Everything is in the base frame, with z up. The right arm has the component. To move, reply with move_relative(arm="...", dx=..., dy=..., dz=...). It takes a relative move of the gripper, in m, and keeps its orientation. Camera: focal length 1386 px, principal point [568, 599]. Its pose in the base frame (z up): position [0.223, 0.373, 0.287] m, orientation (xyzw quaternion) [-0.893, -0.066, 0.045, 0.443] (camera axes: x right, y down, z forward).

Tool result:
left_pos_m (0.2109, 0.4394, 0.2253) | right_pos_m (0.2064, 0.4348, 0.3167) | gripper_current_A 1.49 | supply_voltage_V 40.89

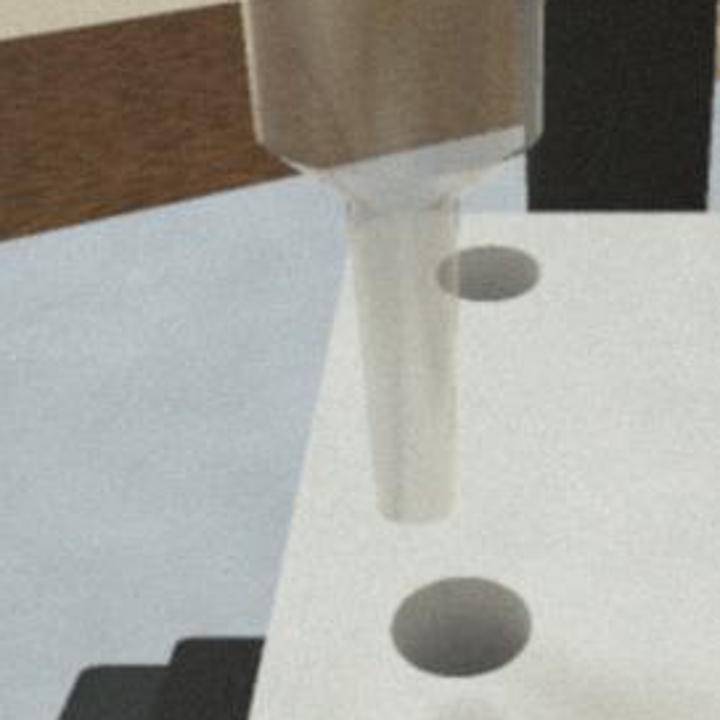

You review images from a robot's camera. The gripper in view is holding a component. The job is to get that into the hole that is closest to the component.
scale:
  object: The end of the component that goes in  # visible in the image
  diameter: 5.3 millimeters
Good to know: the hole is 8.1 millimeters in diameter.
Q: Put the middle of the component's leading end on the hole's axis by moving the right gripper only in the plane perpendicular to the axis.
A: move_relative(arm="right", dx=0.0024, dy=-0.0011, dz=-0.0002)
